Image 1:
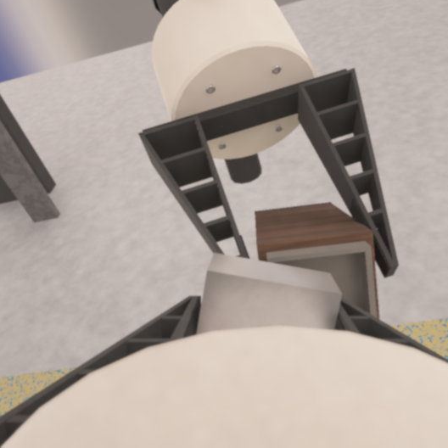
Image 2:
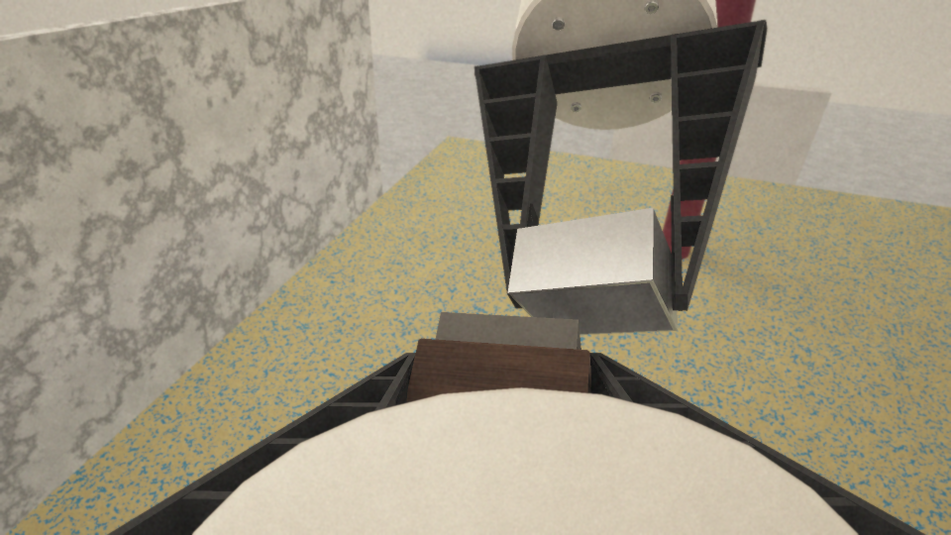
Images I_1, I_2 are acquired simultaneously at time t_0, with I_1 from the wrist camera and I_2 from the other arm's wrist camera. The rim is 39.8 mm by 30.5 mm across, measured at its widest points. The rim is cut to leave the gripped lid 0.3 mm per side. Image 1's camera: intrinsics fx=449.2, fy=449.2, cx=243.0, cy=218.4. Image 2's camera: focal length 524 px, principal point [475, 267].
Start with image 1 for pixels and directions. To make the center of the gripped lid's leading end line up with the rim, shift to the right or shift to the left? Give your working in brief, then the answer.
Leading end at [263, 305], rim at [322, 290]
Gap along the axis ≈ 9.4 mm
Pushed straight on, it lands at [263, 297]
Its miss has a component of 59.3 px to the left
Scale that way ≈ 2.58 px/mm
Offset = 59.3 / 2.58 = 23.0 mm
Answer: right
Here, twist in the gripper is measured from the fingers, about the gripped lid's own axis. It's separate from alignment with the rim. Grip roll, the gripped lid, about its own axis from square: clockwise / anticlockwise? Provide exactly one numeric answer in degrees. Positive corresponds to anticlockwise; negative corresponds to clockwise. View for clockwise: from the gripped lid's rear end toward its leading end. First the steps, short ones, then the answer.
Across its leading end, its midline runs from [206, 295] to [320, 315]
Square in the fingers, that would run from [206, 305] to [321, 305]
So it's rolled about 10° clockwise
Answer: -10
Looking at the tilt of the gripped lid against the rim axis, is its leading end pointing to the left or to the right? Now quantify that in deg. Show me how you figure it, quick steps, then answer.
Leading end at [263, 305]
10 mm back along its center line: [264, 316]
If it were straight, that would be at [264, 315]
The difference has a component of 0.4 px to the left
At about 2.88 px/mm, that's 0.4 / 2.88 = 0.1 mm
Its rear end leans asin(0.1 / 10) = 1° that way, so its leading end points to the right
Answer: right, 1°
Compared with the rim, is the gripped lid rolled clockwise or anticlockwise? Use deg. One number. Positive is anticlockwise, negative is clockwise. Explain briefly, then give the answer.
Across its leading end, its midline runs from [206, 295] to [320, 315]
Matched to the rim, that would run from [206, 312] to [321, 299]
So it's rolled about 17° clockwise
Answer: -17
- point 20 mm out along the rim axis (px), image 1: [331, 308]
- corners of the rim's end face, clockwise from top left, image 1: [267, 258], [371, 246], [377, 322], [276, 333]
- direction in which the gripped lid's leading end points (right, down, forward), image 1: [0.03, -0.16, 0.99]
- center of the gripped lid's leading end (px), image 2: [593, 312]
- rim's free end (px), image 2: [514, 336]
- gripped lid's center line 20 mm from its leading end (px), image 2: [597, 256]
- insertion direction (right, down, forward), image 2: [-0.15, 0.87, -0.47]
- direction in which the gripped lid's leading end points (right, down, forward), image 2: [-0.16, 0.87, -0.47]
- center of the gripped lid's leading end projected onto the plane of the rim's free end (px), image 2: [592, 341]
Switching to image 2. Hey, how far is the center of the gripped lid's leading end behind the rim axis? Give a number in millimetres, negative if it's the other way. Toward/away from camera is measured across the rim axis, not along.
-2.5
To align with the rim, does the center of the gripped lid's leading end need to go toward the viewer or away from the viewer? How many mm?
away, 2.5 mm
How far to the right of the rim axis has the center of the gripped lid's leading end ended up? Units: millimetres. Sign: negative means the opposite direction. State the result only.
23.1
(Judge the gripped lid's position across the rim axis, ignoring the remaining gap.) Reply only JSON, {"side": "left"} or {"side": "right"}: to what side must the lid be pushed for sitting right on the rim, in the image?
{"side": "left"}
